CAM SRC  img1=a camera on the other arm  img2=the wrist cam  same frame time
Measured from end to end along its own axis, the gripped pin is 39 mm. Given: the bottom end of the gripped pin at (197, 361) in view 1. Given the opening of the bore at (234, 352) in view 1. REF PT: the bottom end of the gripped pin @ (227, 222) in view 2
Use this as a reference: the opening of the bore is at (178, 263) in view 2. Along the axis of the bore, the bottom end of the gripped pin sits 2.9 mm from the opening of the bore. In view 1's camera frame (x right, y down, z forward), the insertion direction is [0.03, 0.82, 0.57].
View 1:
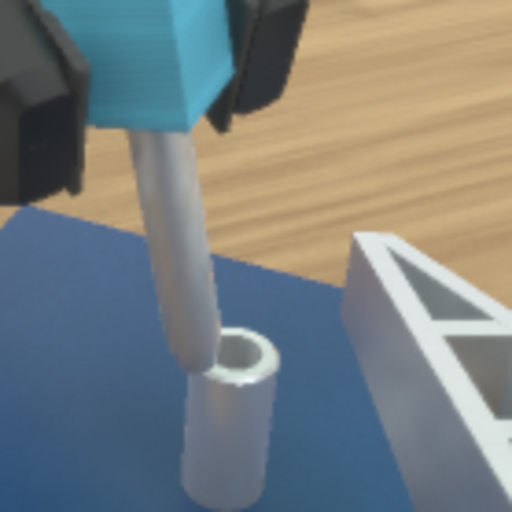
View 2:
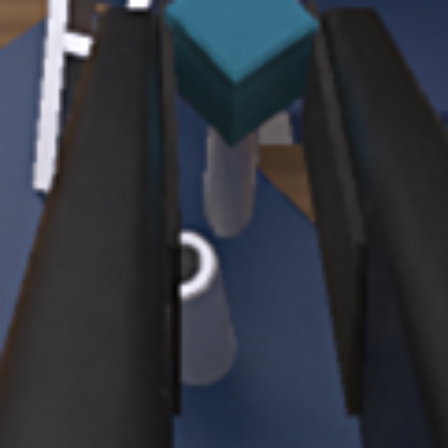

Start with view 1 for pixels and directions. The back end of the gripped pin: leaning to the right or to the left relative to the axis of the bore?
left

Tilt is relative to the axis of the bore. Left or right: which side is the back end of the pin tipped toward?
Left

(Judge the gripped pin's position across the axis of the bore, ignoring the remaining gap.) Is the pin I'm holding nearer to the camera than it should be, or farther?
It's nearer than it should be.

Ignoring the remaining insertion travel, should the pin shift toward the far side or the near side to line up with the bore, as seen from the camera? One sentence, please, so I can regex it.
It should shift toward the far side.
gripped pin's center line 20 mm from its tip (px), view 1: (166, 176)
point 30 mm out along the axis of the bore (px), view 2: (135, 92)
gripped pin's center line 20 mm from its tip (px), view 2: (234, 123)
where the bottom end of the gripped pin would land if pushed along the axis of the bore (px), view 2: (230, 237)
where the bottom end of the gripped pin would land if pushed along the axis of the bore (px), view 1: (195, 385)

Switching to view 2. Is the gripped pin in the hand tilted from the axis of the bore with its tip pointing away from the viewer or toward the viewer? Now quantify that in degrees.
6.8 degrees away
